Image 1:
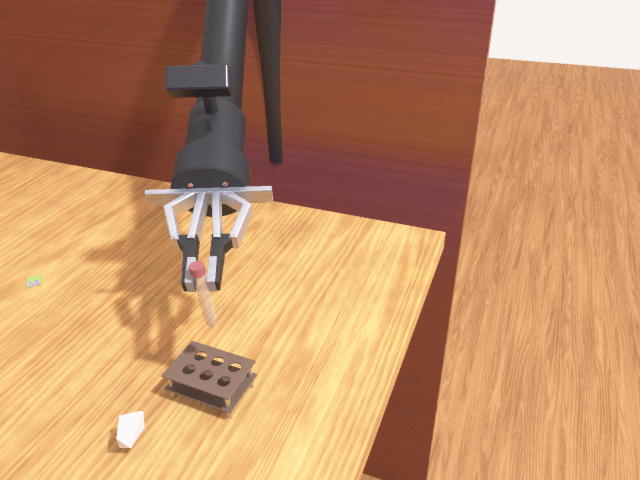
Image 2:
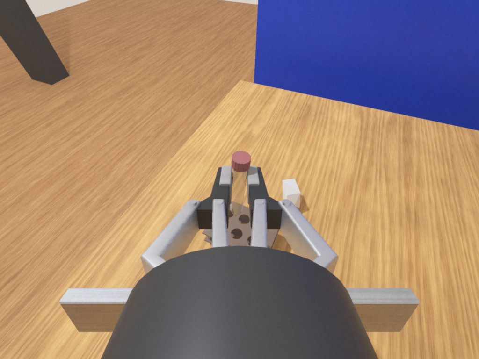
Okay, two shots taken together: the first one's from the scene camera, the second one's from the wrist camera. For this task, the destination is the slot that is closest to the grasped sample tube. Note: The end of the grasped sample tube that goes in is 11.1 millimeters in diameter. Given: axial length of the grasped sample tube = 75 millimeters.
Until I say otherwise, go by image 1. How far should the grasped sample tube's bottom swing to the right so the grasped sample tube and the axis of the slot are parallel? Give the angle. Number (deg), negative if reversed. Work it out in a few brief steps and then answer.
Bottom at (212, 327)
50 mm back along its center line: (202, 287)
If it were straight, that would be at (206, 285)
The difference has a component of 4.1 px to the left
At about 1.14 px/mm, that's 4.1 / 1.14 = 3.6 mm
Its upper end leans asin(3.6 / 50) = 4° that way, so its bottom points to the right
Answer: -4
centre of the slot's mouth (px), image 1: (217, 361)
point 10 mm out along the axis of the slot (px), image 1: (215, 353)
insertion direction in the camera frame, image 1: [0.02, 0.84, 0.54]
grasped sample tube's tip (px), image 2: (235, 215)
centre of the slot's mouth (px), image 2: (236, 233)
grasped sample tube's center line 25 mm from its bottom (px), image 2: (237, 199)
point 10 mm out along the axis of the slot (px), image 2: (236, 229)
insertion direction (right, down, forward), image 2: [0.00, 0.64, 0.77]
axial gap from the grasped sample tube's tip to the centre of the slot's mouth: 42.7 mm
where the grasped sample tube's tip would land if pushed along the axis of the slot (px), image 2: (236, 235)
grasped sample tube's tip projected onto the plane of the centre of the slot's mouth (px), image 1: (217, 360)
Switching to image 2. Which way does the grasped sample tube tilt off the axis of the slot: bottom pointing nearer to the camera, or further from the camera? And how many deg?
2° nearer
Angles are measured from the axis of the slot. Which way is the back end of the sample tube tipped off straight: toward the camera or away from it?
The back end is tipped away from the camera.
